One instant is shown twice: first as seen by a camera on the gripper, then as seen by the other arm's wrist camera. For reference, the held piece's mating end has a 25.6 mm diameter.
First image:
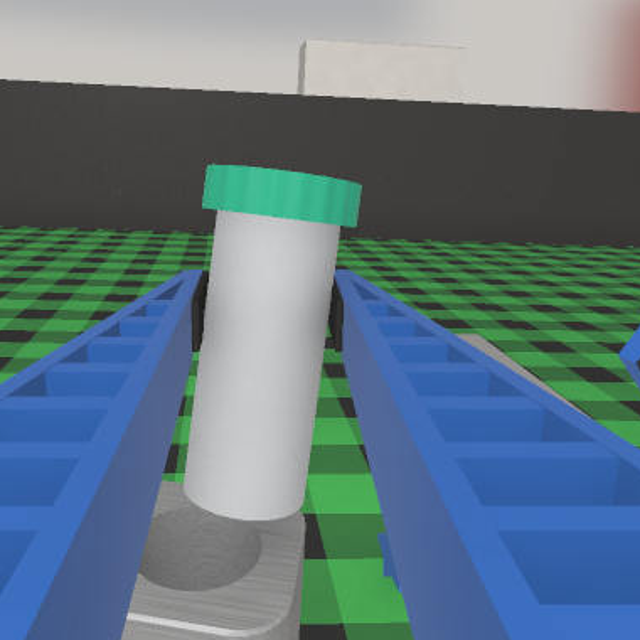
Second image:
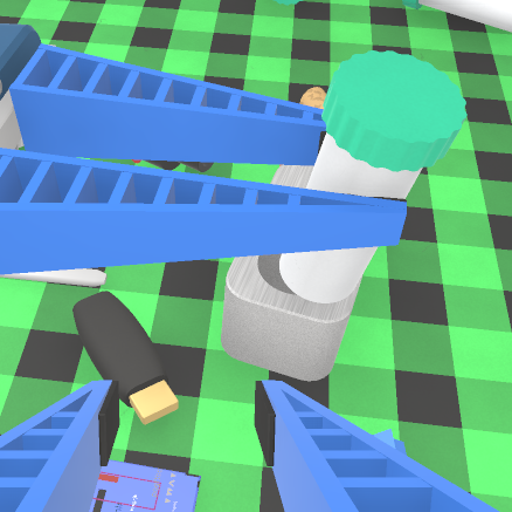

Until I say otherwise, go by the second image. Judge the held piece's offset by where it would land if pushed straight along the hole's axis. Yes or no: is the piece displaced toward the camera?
Yes
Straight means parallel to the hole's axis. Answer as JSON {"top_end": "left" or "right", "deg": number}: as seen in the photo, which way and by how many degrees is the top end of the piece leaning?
{"top_end": "right", "deg": 7}
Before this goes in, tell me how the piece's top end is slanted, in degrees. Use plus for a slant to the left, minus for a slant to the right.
-7°
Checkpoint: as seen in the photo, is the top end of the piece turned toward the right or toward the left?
right
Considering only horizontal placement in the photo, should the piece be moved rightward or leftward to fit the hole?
It should be moved leftward.
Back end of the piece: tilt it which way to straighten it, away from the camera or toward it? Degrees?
Away from the camera, 4°
